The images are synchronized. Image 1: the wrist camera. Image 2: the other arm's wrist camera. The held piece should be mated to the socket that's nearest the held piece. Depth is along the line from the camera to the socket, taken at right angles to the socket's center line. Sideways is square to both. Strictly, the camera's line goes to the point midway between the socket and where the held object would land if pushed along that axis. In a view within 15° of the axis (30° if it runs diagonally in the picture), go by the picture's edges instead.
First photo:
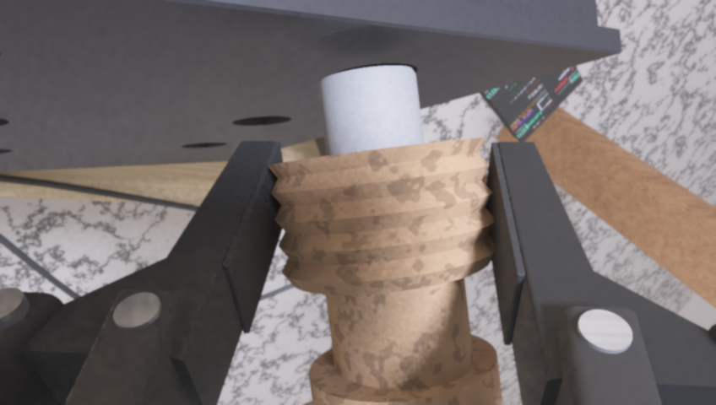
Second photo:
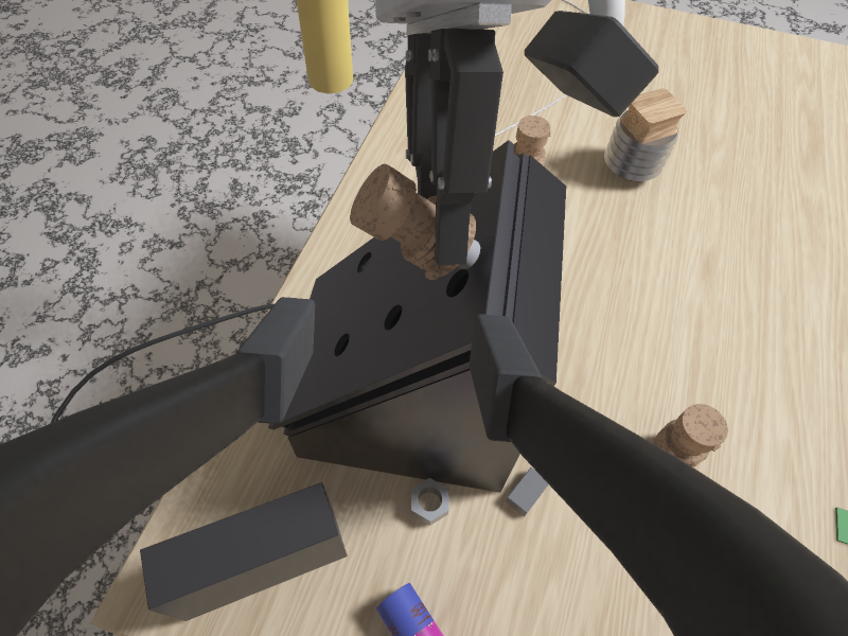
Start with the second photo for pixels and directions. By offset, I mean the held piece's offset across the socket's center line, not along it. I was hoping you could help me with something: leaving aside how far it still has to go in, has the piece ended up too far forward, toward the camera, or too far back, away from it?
forward
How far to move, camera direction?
1.3 mm away from the camera.
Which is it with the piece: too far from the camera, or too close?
Too close to the camera, 1.3 mm.
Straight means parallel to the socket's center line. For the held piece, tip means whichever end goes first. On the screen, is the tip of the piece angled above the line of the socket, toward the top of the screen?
Yes
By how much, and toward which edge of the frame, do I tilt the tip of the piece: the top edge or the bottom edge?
3° toward the bottom edge
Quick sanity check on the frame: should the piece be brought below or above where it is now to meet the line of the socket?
Below
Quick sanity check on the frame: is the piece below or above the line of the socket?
Above
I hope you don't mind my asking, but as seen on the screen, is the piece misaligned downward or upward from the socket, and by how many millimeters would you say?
Upward, 14.1 mm
